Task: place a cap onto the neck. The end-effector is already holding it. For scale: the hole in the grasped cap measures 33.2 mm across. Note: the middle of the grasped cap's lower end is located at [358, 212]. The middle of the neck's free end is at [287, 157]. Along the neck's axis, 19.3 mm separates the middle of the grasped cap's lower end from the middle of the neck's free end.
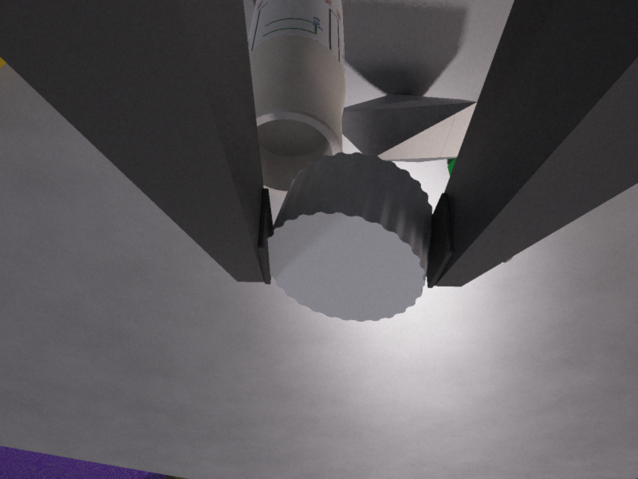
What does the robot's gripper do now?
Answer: Tilt the cap's back end 13 degrees right, pivoting on its leading end. Move the cap 19 mm left and 2 mm toward the camera. Then slide it straight on.
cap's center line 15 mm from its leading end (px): [347, 254]
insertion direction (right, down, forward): [0.01, -0.74, 0.67]
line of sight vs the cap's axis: 44 degrees
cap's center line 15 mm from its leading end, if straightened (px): [361, 256]
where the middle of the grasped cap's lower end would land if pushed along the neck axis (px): [355, 164]
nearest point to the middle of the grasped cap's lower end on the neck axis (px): [283, 205]
